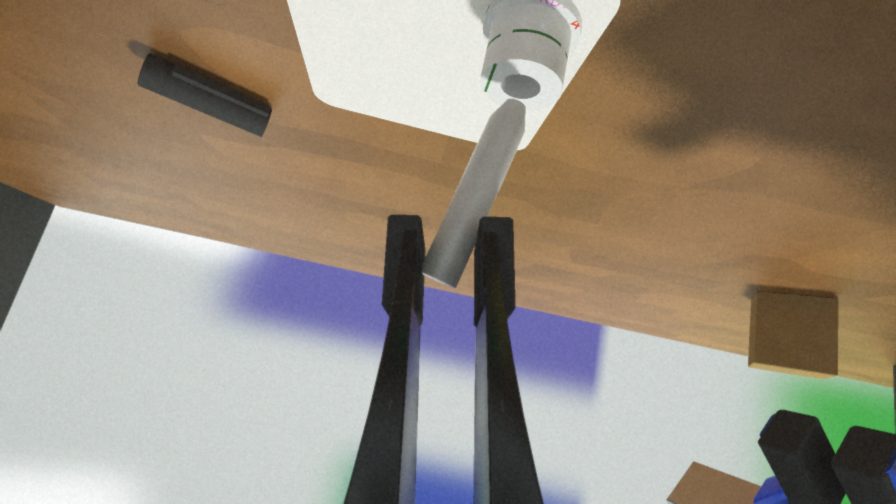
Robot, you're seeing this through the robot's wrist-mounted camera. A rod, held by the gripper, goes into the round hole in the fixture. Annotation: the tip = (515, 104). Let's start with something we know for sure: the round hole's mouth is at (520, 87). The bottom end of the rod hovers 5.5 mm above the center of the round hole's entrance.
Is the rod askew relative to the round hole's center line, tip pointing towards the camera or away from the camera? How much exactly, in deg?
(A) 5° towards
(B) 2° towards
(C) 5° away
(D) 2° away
A

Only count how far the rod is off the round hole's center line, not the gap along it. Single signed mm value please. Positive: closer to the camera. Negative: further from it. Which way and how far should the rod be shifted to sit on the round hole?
-1.3

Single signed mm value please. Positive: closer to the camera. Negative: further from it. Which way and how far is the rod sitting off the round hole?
1.3

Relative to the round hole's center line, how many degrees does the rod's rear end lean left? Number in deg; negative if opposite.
12

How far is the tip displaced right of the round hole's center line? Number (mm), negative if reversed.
-0.3

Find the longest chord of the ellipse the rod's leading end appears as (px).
21

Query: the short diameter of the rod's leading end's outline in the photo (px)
10

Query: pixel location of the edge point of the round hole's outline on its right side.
(540, 90)

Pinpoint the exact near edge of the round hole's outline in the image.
(522, 74)

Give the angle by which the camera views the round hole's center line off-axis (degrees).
55

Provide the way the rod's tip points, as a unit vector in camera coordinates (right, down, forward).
[0.41, -0.91, 0.12]

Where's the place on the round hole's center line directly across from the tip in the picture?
(516, 108)

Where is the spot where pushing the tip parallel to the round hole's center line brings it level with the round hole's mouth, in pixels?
(520, 83)

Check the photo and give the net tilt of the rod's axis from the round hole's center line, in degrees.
14
